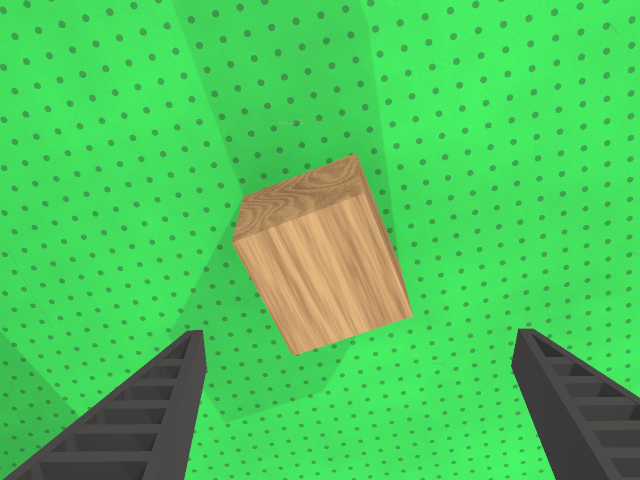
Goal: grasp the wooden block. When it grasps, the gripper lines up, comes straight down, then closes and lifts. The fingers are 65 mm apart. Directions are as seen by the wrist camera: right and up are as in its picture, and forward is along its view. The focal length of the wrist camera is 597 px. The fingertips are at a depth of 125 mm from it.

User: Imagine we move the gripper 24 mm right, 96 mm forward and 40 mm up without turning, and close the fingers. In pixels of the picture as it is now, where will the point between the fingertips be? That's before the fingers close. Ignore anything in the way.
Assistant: (406, 193)

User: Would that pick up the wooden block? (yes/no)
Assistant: no

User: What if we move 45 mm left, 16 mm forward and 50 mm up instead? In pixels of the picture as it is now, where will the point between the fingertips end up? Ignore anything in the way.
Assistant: (165, 123)
